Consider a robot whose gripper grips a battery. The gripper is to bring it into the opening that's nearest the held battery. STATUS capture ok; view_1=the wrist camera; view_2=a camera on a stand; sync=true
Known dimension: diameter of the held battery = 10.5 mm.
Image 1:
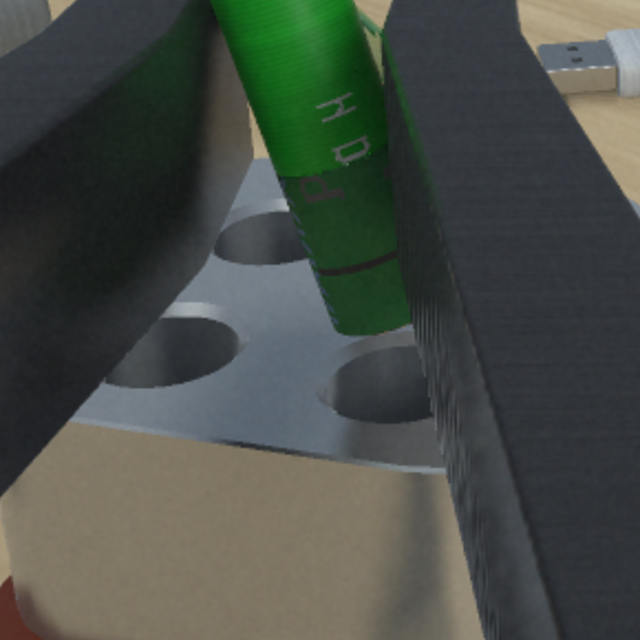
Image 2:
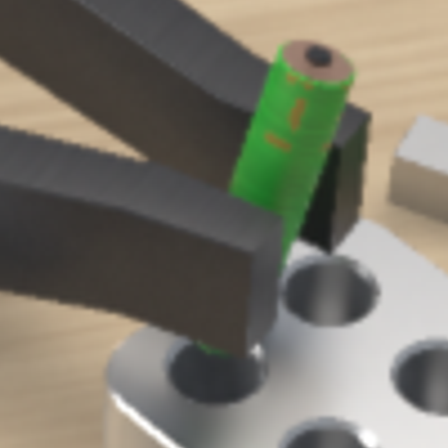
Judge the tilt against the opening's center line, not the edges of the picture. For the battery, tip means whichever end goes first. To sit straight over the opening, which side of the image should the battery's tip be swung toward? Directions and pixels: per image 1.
Left

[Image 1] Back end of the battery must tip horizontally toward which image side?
Right

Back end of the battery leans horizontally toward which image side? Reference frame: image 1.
Left

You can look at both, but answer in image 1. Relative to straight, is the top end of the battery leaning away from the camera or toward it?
It leans 8 degrees away from the camera.

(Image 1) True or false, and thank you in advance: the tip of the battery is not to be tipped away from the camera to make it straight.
False

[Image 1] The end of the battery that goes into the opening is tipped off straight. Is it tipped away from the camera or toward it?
toward
